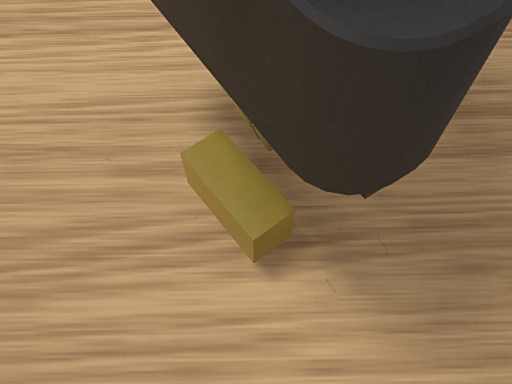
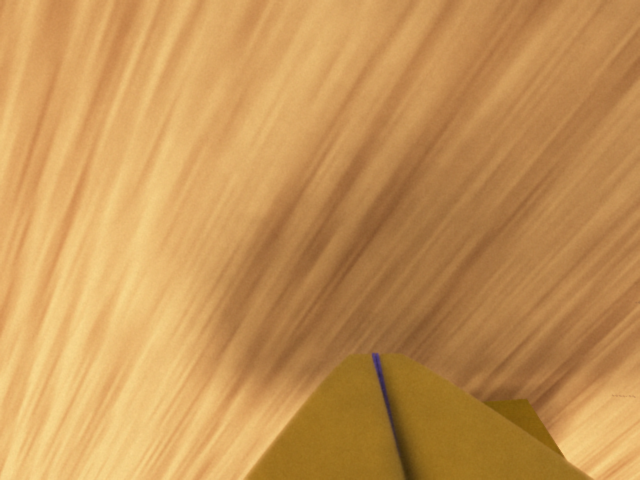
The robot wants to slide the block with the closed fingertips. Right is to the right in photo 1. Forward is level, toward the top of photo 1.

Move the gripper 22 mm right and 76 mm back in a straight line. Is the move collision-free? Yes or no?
No
